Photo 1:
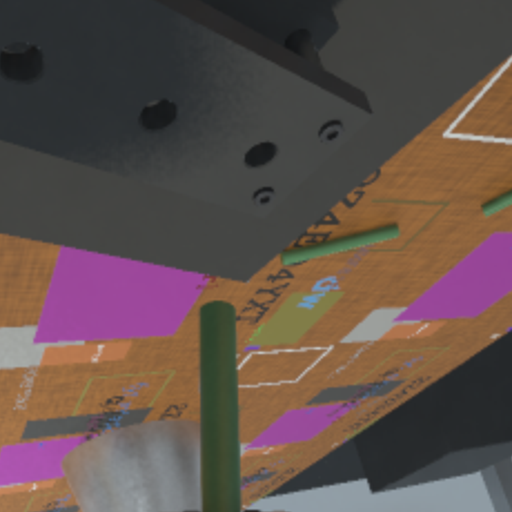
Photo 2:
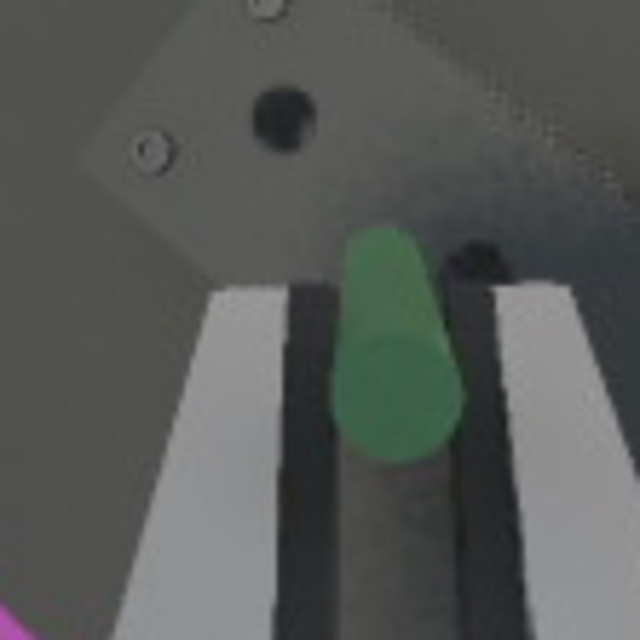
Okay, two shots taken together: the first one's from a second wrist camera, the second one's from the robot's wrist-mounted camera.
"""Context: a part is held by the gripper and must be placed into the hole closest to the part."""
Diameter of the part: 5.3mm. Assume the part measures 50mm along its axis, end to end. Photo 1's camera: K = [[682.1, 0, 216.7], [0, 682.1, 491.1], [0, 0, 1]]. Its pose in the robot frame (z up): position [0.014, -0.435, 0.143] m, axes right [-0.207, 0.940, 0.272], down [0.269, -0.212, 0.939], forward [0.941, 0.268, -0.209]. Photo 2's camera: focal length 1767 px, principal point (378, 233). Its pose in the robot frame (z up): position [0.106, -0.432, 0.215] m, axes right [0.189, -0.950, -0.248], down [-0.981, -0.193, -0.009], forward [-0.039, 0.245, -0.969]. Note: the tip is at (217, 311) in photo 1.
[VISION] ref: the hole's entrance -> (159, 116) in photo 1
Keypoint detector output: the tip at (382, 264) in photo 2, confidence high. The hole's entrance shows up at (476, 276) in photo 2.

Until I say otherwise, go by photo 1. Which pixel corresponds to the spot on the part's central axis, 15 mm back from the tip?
(219, 405)

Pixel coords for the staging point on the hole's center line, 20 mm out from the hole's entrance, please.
(193, 229)

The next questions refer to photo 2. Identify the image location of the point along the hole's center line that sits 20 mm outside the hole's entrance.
(424, 281)

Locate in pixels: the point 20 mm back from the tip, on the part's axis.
(386, 302)

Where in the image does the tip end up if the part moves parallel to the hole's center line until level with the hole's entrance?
(475, 261)

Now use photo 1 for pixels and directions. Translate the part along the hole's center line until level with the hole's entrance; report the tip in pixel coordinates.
(159, 123)

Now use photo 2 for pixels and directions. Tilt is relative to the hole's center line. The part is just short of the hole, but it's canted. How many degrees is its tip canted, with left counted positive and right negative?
+15°

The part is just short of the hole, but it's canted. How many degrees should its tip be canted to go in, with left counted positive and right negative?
-15°

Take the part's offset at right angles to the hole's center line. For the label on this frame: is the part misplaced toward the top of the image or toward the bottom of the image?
Top

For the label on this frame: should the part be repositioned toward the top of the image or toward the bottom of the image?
Bottom

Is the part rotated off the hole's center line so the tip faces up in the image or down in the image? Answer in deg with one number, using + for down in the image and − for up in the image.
-6

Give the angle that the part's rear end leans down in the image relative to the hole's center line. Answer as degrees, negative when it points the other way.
6

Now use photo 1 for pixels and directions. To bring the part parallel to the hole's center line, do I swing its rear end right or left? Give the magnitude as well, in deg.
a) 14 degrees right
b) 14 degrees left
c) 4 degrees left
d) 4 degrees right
a

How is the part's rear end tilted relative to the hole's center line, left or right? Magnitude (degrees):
14 degrees left

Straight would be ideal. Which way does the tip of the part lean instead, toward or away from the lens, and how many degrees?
Away from the lens, 8°
